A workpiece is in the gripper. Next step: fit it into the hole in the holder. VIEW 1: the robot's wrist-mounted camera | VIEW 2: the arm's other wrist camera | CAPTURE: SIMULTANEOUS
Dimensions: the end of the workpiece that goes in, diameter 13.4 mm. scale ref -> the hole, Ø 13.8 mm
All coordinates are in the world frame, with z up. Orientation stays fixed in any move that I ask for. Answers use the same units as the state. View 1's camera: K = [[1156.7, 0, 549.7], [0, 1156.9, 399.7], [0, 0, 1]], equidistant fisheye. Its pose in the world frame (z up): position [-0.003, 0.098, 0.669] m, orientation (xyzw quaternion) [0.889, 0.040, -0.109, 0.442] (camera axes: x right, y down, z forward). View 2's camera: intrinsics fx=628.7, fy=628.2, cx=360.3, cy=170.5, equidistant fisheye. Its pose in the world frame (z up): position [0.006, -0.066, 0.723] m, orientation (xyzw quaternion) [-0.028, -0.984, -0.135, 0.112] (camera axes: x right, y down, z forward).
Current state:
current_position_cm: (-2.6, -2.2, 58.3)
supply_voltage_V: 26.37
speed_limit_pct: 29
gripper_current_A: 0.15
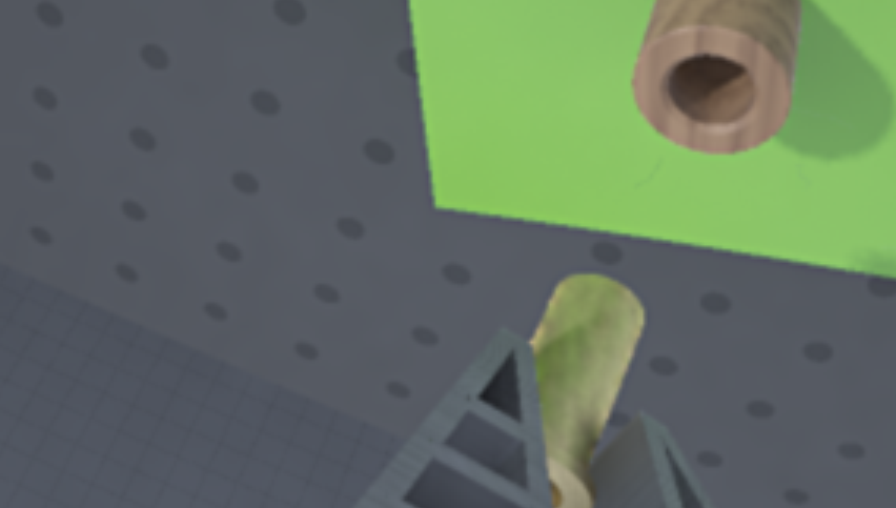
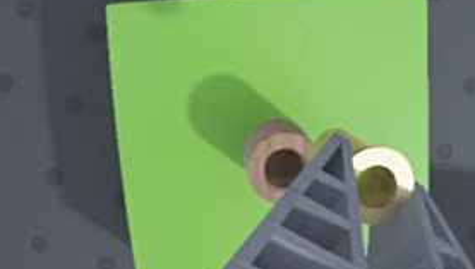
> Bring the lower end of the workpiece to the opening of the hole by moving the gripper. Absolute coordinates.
(-1.6, -0.9, 54.8)

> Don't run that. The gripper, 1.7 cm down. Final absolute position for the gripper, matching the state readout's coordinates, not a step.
(-2.6, -2.2, 56.6)
